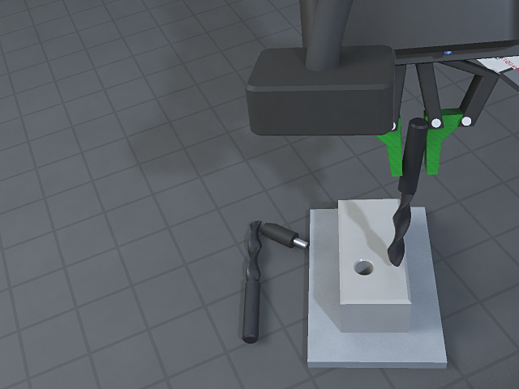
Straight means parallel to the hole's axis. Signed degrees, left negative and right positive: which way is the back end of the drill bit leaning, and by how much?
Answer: +5°
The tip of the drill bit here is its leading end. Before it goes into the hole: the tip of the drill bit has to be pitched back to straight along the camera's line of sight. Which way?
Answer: Away from the lens
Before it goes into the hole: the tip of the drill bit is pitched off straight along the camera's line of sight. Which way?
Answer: Toward the lens
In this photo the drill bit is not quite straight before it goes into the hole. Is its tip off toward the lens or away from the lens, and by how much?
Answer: Toward the lens, 8°
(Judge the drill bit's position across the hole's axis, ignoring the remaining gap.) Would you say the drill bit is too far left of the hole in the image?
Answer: No
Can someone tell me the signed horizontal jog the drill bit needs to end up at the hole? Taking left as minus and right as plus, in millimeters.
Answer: -17.9 mm
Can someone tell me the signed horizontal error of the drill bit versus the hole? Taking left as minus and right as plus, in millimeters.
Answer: +17.9 mm
